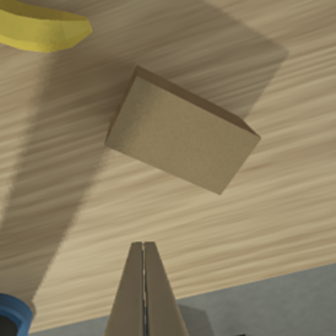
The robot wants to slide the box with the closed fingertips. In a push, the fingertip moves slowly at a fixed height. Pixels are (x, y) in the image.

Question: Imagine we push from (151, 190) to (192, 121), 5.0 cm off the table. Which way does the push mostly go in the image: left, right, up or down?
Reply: up

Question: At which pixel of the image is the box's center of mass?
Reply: (178, 129)

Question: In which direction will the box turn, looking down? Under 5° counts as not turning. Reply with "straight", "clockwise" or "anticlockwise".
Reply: straight
